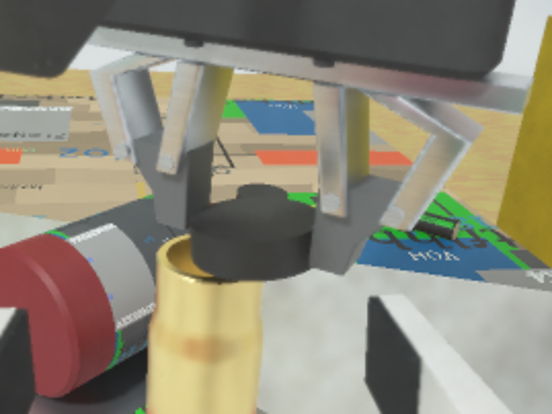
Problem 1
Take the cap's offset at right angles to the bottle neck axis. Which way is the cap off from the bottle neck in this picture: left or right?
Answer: right

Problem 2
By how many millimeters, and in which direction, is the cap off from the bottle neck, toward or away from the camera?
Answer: 6.5 mm toward the camera

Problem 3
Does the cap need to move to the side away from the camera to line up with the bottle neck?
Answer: Yes

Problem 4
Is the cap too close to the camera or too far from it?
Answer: Too close

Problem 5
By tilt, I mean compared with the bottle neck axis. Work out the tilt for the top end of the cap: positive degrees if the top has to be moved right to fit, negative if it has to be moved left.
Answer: +6°

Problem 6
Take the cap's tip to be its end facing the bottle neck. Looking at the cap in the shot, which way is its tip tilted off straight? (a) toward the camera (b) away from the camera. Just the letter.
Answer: a

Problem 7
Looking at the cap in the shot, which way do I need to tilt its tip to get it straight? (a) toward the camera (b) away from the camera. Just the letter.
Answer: b

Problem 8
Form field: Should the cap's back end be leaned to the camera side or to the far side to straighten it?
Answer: The back end should be leaned 4° to the camera side.
